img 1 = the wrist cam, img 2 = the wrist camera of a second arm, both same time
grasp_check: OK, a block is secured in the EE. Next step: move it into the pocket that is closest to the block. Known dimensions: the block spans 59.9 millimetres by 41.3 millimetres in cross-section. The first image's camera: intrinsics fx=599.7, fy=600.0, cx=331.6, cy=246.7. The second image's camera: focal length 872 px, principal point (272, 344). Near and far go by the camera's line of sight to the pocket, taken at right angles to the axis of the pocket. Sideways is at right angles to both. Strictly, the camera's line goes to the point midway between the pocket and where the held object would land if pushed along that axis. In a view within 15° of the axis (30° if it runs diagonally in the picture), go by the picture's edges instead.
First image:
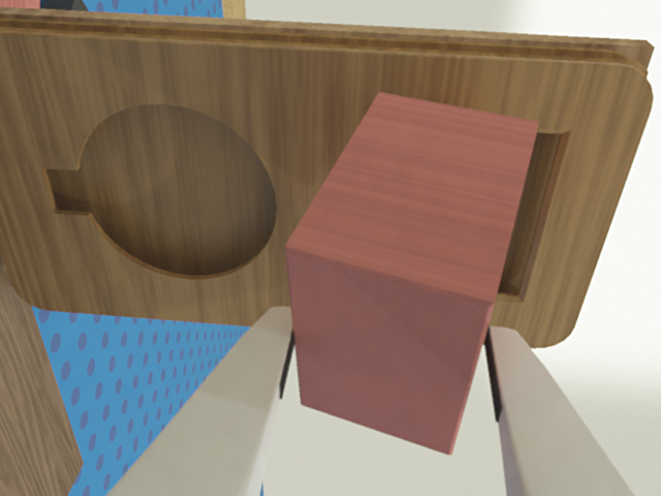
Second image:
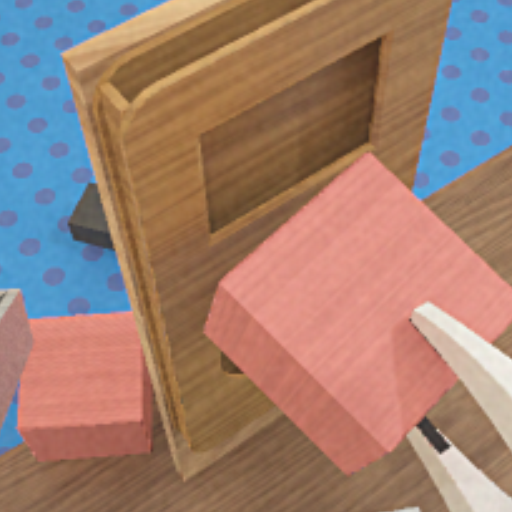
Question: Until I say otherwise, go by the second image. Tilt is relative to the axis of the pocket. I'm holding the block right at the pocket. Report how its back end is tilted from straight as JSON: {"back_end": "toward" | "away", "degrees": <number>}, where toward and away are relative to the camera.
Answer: {"back_end": "away", "degrees": 19}
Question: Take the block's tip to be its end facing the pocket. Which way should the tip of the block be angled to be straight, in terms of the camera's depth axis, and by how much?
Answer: Away from the camera, 19°
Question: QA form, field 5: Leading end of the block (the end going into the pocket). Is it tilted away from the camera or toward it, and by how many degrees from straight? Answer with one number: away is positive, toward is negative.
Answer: -19°
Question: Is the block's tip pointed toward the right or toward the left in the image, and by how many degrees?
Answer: Toward the left, 2°
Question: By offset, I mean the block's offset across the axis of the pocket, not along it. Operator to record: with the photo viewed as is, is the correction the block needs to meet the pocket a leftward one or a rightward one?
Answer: Rightward
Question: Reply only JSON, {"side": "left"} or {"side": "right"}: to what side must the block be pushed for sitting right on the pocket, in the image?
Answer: {"side": "right"}
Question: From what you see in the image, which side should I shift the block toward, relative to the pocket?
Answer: The right
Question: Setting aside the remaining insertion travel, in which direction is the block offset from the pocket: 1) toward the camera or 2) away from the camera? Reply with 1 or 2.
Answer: 2
